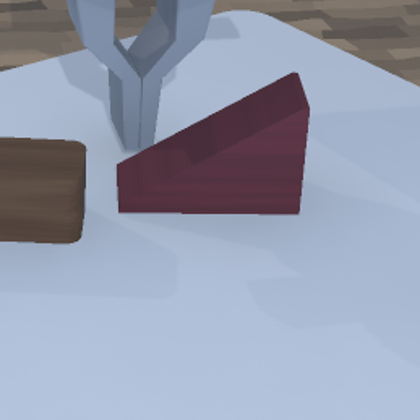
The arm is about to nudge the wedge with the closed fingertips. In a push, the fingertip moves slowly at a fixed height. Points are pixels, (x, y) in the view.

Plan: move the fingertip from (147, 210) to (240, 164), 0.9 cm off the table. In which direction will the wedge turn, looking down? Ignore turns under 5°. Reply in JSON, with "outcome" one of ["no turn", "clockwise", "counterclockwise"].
{"outcome": "clockwise"}
